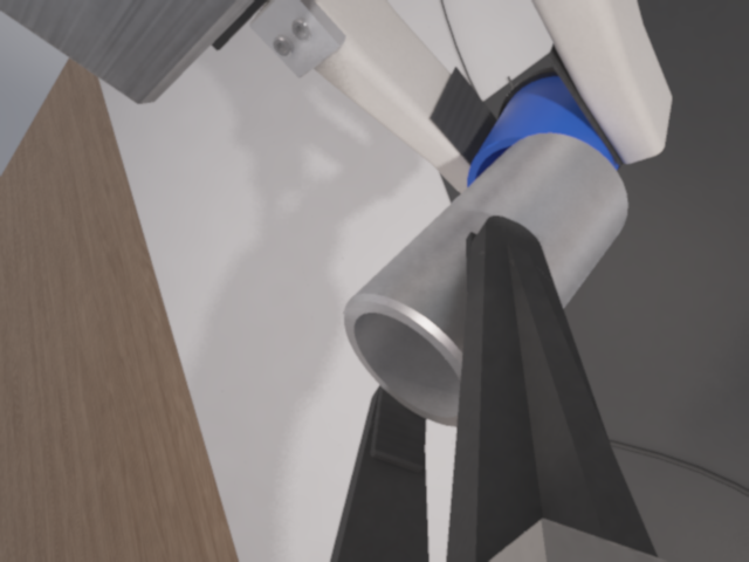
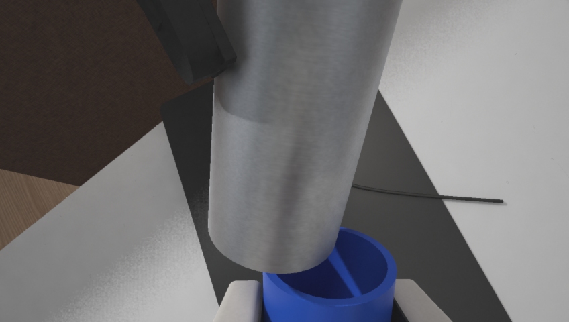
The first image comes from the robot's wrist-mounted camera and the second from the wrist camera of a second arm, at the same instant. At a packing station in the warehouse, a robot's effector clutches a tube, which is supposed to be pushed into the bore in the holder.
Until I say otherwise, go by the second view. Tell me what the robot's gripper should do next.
Tilt the tube's rear end 8.7° left and 8.1° farther from the camera, pivoting on its leading end. Move the tube 12.9 mm right and 5.9 mm farther from the camera. Then guide it straight in.

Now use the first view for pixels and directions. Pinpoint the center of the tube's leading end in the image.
(558, 195)

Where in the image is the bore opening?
(531, 195)

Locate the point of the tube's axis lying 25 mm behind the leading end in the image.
(494, 267)

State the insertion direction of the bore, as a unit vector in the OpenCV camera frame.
[0.46, -0.70, 0.55]

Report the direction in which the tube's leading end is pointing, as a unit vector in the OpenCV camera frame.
[0.63, -0.60, 0.50]

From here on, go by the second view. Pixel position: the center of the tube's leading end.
(273, 224)

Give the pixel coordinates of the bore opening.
(327, 257)

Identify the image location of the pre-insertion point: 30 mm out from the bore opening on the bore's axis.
(333, 139)

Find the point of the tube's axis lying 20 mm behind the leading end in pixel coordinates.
(286, 141)

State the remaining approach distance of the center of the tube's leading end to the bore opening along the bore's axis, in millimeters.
11.9 mm

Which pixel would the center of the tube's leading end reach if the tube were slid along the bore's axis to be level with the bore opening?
(273, 270)

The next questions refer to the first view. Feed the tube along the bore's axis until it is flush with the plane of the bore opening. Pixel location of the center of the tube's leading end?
(573, 162)
